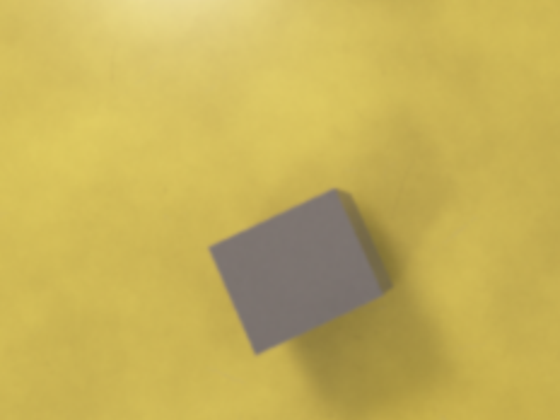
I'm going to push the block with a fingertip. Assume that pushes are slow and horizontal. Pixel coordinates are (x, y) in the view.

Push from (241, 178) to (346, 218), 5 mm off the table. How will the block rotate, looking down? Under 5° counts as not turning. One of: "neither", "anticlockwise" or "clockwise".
clockwise
